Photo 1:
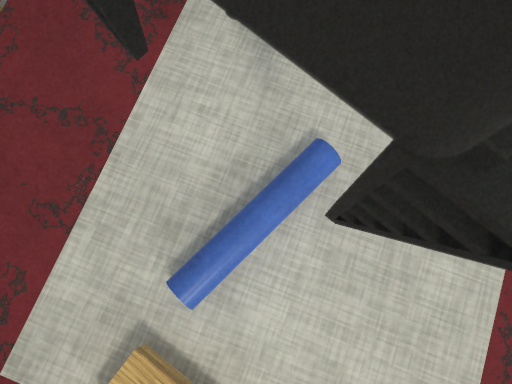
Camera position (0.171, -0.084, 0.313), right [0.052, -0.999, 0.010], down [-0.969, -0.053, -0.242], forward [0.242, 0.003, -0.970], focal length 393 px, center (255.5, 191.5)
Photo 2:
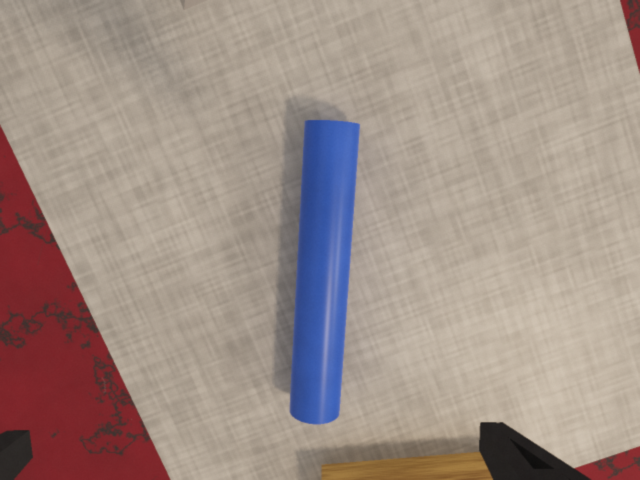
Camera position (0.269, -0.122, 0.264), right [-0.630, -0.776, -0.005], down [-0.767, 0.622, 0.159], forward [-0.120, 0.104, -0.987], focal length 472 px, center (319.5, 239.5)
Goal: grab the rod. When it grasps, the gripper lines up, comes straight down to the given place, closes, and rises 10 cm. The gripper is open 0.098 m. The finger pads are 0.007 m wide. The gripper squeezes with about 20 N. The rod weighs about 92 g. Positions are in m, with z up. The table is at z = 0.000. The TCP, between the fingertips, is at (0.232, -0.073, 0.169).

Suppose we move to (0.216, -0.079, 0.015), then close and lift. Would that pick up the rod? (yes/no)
yes
